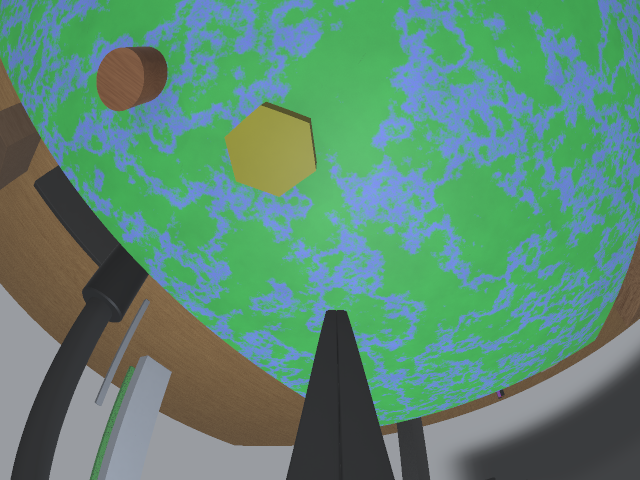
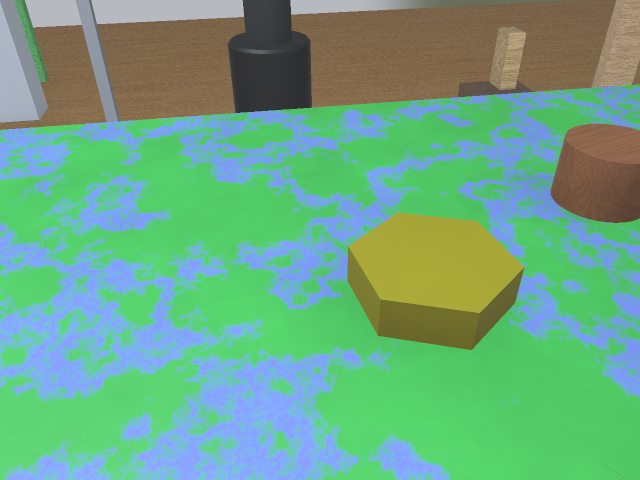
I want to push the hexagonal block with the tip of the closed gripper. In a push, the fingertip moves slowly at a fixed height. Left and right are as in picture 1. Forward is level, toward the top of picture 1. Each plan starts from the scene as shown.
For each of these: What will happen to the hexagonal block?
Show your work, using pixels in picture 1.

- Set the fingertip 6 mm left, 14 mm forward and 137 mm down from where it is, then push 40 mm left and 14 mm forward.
Center of mass: (272, 149)
Path: (325, 182) to (280, 168)
Looking along the push, its line passes 17 mm left of the center of mass.
Pushing on the left turns it clockwise.
Answer: It slides, and turns clockwise by about 20° (seen from above).

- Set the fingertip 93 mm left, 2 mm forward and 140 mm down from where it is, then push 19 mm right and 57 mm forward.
Center of mass: (272, 149)
Path: (235, 193) to (247, 134)
Looking along the push, its line passes 26 mm left of the center of mass.
Pushing on the left turns it clockwise.
Answer: It slides, and turns clockwise by about 35° (seen from above).

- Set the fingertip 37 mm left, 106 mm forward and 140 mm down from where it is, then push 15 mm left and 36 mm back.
Center of mass: (272, 149)
Path: (287, 79) to (271, 122)
Looking along the push, its line passes 10 mm right of the center of mass.
Pushing on the right turns it counterclockwise.
Answer: It slides, and turns counterclockwise by about 15° (seen from above).

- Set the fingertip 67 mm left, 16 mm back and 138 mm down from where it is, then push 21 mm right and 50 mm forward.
Center of mass: (272, 149)
Path: (262, 209) to (280, 160)
Looking along the push, its line passes 10 mm right of the center of mass.
Pushing on the right turns it counterclockwise.
Answer: It slides, and turns counterclockwise by about 20° (seen from above).

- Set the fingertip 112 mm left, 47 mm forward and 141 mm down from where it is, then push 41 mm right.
Center of mass: (272, 149)
Path: (210, 150) to (251, 148)
The line of the push goes through the center of mass.
That leaves almost no lever to turn it.
Answer: It slides along with almost no turn.

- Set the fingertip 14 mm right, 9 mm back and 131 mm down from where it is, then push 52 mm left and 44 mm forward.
Center of mass: (272, 149)
Path: (346, 207) to (288, 162)
The line of the push goes through the center of mass.
That leaves almost no lever to turn it.
Answer: It slides along with almost no turn.
